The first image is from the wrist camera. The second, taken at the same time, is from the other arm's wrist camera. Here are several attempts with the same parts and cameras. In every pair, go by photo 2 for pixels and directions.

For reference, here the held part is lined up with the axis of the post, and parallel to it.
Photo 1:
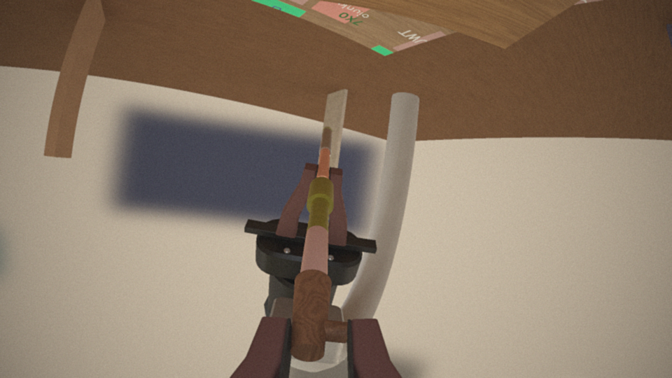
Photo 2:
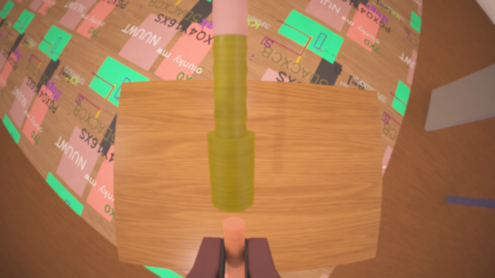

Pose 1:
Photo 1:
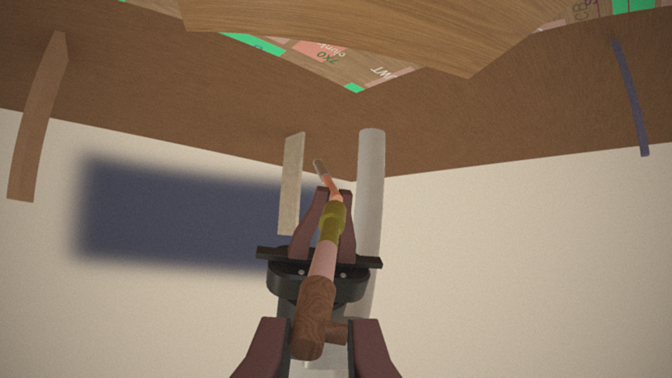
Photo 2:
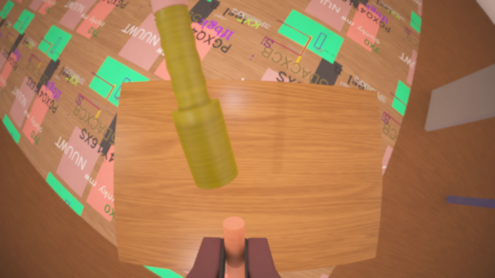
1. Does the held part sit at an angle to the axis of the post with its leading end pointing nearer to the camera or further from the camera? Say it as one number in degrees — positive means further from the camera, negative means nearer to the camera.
1
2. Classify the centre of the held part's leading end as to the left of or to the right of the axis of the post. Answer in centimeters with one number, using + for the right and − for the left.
-0.5
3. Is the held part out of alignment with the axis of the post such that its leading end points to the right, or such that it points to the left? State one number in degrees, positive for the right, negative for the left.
13
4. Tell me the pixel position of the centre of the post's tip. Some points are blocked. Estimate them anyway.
(233, 223)
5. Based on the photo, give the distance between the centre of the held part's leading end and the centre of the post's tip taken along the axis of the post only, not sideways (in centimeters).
2.0

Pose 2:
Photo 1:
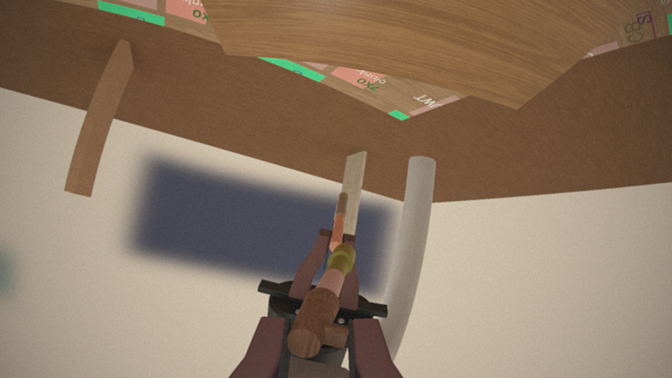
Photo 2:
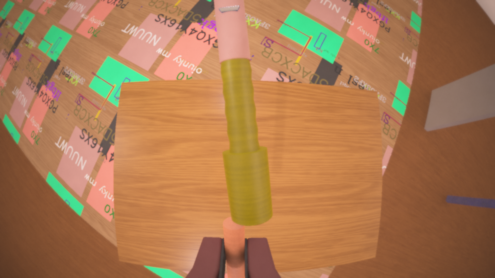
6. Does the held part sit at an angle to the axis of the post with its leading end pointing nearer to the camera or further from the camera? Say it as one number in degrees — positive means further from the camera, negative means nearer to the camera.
-11
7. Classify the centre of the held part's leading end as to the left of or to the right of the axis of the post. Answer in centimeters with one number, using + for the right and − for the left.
0.7
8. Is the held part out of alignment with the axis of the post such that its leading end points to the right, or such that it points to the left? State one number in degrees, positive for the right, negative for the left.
6
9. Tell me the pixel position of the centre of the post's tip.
(233, 223)
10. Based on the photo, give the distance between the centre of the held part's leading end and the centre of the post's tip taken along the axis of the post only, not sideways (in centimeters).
0.5

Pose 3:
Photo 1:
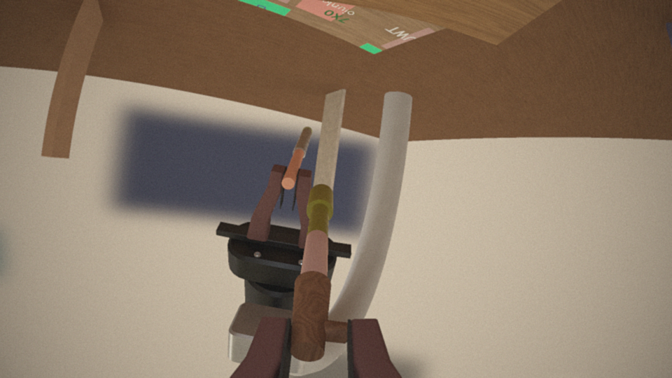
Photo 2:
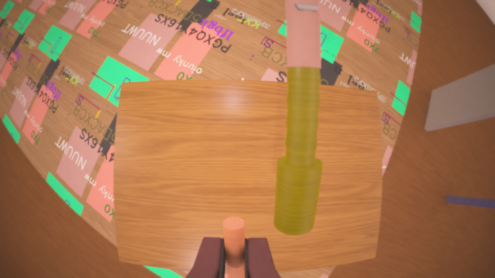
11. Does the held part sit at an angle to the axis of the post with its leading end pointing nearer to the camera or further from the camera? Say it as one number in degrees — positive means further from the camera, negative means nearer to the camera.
-2
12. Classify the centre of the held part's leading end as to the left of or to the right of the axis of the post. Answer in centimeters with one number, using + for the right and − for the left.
2.2
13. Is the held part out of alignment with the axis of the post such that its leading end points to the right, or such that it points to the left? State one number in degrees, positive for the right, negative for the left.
1
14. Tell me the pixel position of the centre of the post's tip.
(233, 223)
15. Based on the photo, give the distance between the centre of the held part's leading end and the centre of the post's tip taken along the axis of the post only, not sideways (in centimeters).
0.2
